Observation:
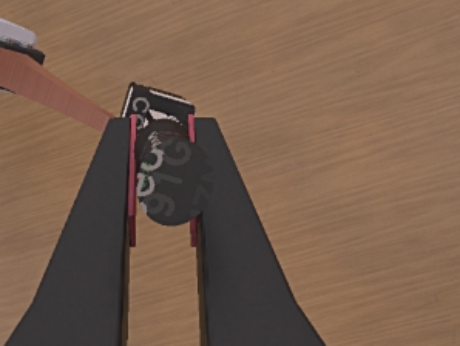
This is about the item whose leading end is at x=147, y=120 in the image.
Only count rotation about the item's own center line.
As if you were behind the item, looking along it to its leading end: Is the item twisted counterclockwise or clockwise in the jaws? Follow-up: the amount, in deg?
clockwise, 17 degrees
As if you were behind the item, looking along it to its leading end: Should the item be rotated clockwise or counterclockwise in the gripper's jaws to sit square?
counterclockwise
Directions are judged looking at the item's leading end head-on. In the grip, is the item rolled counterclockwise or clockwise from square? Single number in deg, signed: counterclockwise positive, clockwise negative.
17
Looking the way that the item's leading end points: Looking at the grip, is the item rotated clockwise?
yes
